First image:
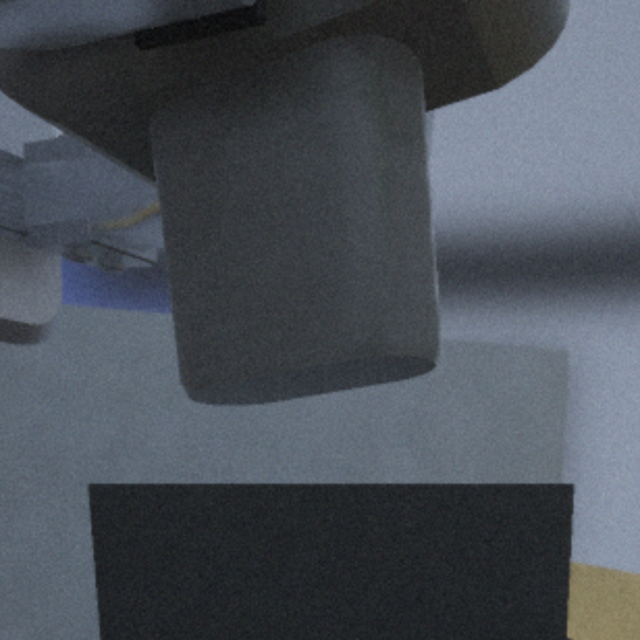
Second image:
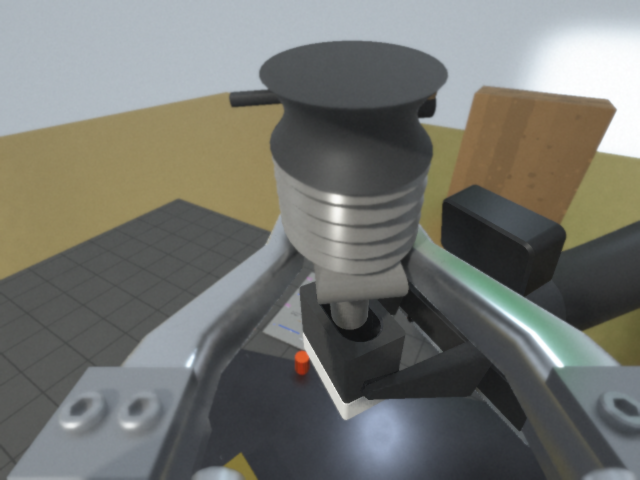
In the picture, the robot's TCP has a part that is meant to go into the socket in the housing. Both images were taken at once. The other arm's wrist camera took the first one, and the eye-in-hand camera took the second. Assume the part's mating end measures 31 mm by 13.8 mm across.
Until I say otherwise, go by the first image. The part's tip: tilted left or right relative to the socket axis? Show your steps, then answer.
Tip at x=308, y=383
30 mm back along its center line: x=280, y=91
If it were straight, that would be at x=302, y=80
The difference has a component of 22.8 px left
At about 9.59 px/mm, that's 22.8 / 9.59 = 2.4 mm
Its rear end leans asin(2.4 / 30) = 5° that way, so its tip points right
Answer: Right
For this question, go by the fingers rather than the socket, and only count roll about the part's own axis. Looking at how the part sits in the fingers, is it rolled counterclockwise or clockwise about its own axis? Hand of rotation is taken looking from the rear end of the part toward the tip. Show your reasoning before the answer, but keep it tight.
Across its tip, its midline runs from x=201, y=402 to x=431, y=361
Square in the fingers, that would run from x=208, y=404 to x=426, y=359
So it's rolled about 5° counterclockwise
Answer: Counterclockwise
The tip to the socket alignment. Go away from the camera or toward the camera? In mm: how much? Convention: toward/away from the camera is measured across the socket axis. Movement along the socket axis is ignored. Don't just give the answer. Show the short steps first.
The first image: tip at x=308, y=383, socket at x=340, y=483
The second image: tip at x=346, y=298, socket at x=348, y=308
Let g be the gap along the axis, d the offset away from the first image's camera, and s the offset to the right in the first image
s ≈ -3.4 mm
In the first image it looks 11.0 mm out along the axis: 1.0 g = 11.0
In the second image it looks -1.0 mm across the axis (right is positive): -0.8 d - 0.6 s = -1.0
Solving: g = 11.0 mm, d = 3.8 mm
Answer: Toward, 3.8 mm
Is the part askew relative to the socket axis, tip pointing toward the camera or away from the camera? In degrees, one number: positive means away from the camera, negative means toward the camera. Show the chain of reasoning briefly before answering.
Tip at x=308, y=383
30 mm back along its center line: x=280, y=91
If it were straight, that would be at x=302, y=80
The difference has a component of 11.1 px away from the camera
At about 5.25 px/mm, that's 11.1 / 5.25 = 2.1 mm
Its rear end leans asin(2.1 / 30) = 4° that way, so its tip points toward the camera
Answer: -4
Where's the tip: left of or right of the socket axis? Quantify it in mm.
Left, 3.4 mm
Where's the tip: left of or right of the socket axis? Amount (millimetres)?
Left, 3.4 mm
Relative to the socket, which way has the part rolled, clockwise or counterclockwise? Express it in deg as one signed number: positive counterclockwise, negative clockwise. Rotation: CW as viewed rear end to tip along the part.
-22
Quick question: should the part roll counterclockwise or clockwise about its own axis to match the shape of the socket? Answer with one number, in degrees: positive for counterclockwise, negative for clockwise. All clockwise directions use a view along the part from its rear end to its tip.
+22
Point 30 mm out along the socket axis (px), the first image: x=336, y=183
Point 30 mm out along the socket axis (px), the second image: x=350, y=253
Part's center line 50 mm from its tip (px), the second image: x=347, y=193
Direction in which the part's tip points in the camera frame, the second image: [0.04, 0.76, 0.65]
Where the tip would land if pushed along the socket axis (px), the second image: x=345, y=317
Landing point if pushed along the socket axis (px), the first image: x=310, y=483
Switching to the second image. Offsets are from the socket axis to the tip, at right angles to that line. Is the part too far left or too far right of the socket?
left
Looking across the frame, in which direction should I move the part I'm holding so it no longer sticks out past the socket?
To the right.
